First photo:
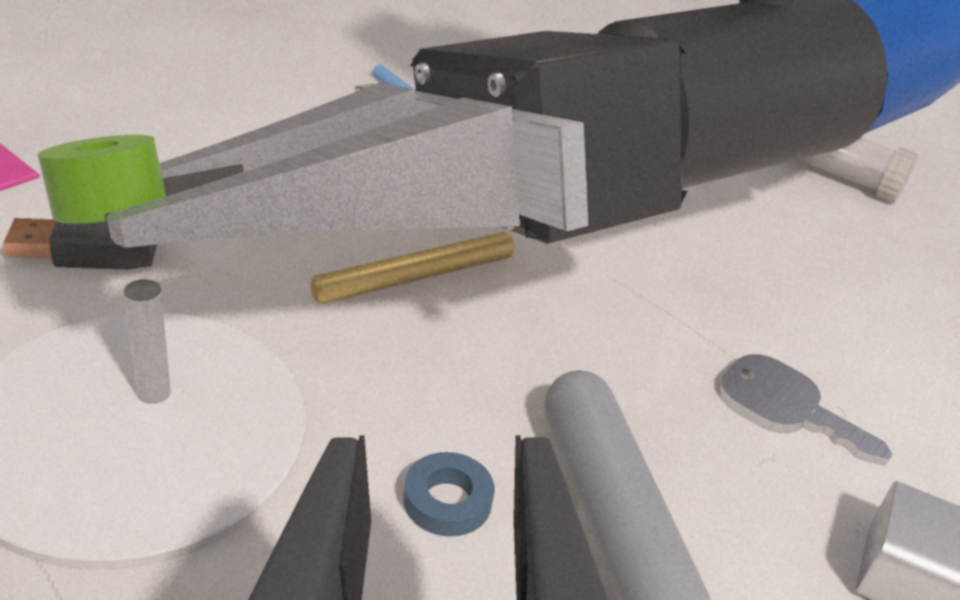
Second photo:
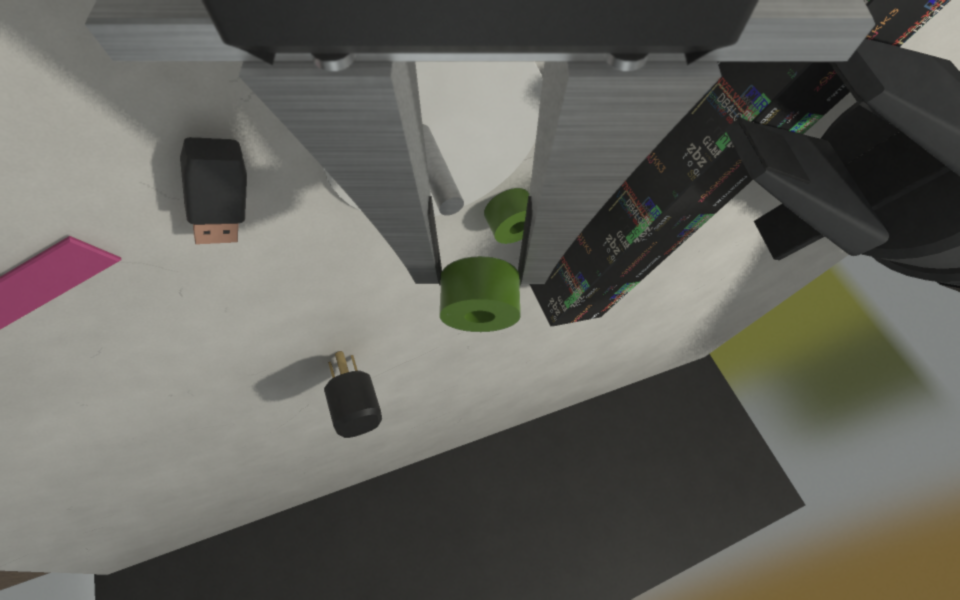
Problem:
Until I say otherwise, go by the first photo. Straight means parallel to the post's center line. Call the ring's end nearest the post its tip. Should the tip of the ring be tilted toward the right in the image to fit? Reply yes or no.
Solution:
no
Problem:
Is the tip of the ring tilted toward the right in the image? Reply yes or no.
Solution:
yes
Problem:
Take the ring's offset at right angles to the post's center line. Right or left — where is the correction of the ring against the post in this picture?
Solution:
Right
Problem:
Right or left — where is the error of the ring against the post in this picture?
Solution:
Left
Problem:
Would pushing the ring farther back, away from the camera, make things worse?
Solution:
No
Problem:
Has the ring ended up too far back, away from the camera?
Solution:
No
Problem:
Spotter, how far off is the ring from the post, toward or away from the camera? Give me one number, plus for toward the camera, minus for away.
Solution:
+1 mm
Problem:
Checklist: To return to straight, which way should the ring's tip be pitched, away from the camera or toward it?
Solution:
The tip should be pitched 21° away from the camera.
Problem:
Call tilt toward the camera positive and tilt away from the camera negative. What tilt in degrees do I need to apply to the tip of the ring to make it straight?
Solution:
-21°
